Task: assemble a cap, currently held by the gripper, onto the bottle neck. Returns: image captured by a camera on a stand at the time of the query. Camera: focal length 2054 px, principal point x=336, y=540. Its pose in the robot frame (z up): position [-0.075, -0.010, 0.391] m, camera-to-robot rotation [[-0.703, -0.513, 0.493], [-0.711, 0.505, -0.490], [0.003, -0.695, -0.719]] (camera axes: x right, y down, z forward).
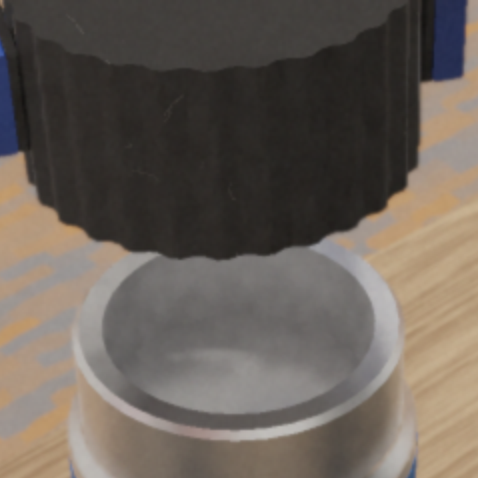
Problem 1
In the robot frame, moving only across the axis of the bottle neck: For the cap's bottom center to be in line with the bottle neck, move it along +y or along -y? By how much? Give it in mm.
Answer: +y, 3.1 mm

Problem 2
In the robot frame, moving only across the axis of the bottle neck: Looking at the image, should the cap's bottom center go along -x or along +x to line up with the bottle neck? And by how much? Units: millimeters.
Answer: -x, 5.5 mm

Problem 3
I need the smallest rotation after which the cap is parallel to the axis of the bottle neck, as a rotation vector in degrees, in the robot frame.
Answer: [-2, -4, 0]

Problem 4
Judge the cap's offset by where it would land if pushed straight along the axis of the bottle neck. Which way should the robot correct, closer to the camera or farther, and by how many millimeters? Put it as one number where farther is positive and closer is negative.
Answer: -6.2 mm

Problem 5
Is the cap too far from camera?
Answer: Yes

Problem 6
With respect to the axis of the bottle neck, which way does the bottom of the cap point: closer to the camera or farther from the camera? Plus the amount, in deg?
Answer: closer, 4°

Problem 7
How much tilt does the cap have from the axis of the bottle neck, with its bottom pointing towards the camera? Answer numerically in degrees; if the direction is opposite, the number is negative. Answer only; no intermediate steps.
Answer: 4

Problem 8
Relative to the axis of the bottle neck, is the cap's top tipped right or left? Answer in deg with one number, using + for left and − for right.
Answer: 1

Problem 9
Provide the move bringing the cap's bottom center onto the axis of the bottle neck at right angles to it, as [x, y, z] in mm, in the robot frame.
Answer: [-5.5, 3.1, 0.0]

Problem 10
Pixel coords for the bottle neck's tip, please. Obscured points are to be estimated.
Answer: x=238, y=321

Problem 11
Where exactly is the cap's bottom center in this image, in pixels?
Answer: x=223, y=149

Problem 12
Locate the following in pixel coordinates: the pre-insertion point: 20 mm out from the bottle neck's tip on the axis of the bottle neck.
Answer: x=234, y=218

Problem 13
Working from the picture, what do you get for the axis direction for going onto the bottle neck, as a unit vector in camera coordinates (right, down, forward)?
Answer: [0.00, 0.69, 0.72]

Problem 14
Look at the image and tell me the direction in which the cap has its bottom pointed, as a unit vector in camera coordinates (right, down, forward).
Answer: [0.02, 0.75, 0.67]

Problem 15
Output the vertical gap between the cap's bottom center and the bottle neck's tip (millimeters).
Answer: 28.0 mm

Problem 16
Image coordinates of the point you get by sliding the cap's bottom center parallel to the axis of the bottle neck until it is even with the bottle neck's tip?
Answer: x=229, y=296

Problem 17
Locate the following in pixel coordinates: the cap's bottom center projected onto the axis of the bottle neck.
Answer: x=232, y=174

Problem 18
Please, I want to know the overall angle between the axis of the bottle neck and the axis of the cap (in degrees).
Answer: 5°
